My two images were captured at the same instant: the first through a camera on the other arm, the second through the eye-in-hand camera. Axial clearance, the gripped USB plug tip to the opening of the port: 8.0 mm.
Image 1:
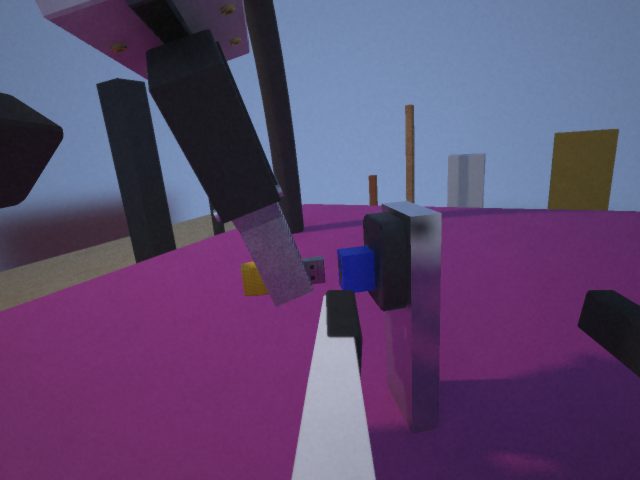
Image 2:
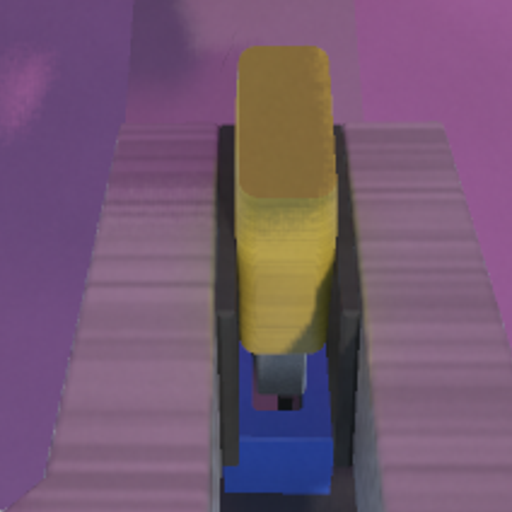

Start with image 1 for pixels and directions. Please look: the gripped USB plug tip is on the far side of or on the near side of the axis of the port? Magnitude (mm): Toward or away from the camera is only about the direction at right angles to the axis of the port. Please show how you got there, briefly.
Image 1: tip at [323, 269], port at [340, 271]
Image 2: tip at [279, 336], port at [276, 350]
Let g be the gap along the axis, d the offset away from image 1's camera, and s the offset downward in image 1
s ≈ -2.1 mm
In image 1 it looks 7.7 mm out along the axis: 0.98 g + 0.19 d = 7.7
In image 2 it looks 0.3 mm across the axis (right is positive): 0.91 d - 0.41 s = 0.3
Solving: g = 8.0 mm, d = -0.6 mm
=> near side, 0.6 mm

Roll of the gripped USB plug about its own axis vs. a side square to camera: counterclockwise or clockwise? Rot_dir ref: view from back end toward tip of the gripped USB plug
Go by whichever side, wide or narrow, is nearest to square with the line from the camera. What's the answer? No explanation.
clockwise
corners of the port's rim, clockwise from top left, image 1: [338, 257], [341, 260], [342, 285], [340, 281]
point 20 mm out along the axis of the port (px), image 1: [298, 277]
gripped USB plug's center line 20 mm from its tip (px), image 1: [281, 274]
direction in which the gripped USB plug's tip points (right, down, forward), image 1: [0.98, -0.11, 0.15]
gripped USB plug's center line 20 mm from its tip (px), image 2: [282, 233]
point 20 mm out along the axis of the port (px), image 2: [278, 256]
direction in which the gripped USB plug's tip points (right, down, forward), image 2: [0.04, 0.66, 0.75]
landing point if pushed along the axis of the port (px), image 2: [278, 370]
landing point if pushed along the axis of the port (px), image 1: [340, 267]

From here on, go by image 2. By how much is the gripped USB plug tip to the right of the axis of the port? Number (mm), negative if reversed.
+0.3

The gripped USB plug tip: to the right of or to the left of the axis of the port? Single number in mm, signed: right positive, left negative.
+0.3

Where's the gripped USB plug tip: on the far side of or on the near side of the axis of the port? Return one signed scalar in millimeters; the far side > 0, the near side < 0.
-2.1
